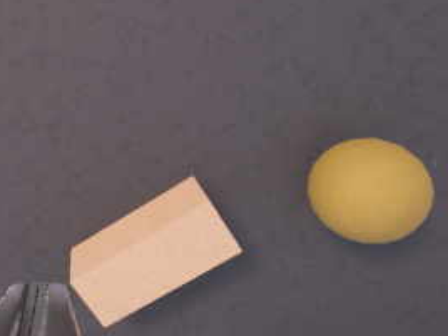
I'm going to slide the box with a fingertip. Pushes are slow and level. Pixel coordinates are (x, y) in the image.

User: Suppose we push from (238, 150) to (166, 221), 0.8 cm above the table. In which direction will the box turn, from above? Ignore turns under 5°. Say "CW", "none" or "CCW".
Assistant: none
